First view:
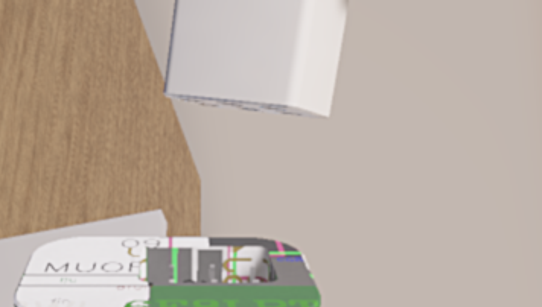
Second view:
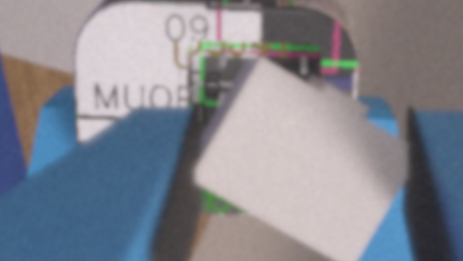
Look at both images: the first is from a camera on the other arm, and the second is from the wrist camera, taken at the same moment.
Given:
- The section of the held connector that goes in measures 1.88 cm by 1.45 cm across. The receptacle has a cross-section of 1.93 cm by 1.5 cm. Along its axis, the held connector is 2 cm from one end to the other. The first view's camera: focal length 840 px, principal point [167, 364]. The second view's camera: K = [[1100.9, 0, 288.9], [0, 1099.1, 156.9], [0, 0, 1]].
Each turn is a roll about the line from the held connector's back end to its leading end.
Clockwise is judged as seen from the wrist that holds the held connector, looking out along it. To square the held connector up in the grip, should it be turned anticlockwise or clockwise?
Anticlockwise

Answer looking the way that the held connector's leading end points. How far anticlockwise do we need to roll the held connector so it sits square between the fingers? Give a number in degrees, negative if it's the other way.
29.9

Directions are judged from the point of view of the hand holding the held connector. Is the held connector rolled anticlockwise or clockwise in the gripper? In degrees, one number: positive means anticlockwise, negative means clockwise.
-29.9

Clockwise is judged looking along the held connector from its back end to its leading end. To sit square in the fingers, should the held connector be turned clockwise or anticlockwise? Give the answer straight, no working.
Anticlockwise

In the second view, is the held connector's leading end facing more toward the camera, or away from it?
Away
